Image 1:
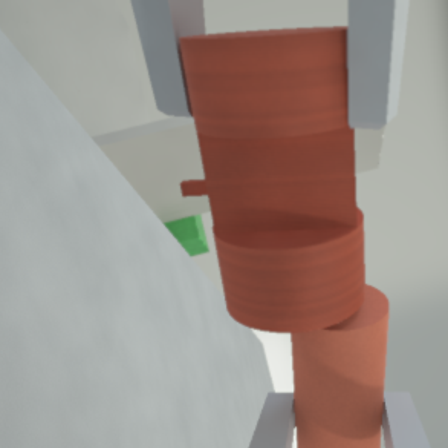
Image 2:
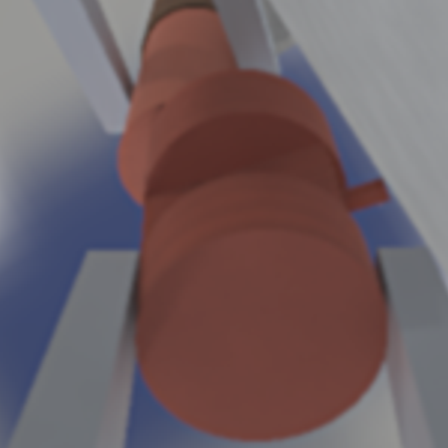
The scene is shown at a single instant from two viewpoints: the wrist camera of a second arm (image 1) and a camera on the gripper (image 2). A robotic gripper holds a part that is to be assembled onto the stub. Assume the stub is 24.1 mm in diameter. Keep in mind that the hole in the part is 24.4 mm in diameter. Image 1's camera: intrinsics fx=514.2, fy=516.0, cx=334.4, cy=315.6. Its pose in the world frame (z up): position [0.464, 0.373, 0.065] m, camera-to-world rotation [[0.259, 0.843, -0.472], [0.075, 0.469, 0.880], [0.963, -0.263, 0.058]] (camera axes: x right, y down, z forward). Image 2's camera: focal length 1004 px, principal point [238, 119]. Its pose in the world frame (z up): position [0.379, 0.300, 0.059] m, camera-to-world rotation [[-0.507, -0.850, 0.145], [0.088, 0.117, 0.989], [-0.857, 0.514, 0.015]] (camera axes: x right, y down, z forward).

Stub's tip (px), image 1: [339, 303]
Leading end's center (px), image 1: [296, 296]
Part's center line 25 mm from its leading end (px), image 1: [285, 194]
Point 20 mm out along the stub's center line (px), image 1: [339, 224]
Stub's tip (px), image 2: [183, 161]
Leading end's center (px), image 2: [240, 155]
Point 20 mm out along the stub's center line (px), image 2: [177, 215]
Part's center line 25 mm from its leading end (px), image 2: [248, 223]
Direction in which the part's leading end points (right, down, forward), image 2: [-0.05, -0.40, 0.92]
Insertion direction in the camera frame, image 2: [0.00, -0.40, 0.92]
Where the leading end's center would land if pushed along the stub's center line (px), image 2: [240, 152]
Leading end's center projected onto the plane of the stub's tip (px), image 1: [296, 300]

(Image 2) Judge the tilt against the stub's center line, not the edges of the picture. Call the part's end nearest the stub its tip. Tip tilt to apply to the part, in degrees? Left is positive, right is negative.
-3°

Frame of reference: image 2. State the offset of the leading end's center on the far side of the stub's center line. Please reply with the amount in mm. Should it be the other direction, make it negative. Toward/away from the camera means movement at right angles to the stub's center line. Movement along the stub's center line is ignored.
-2.6

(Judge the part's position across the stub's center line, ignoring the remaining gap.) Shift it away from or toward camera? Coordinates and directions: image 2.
Away

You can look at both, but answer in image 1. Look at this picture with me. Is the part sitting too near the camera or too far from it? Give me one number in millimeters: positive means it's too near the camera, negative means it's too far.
-1.8 mm

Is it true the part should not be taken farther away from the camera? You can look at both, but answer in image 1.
Yes
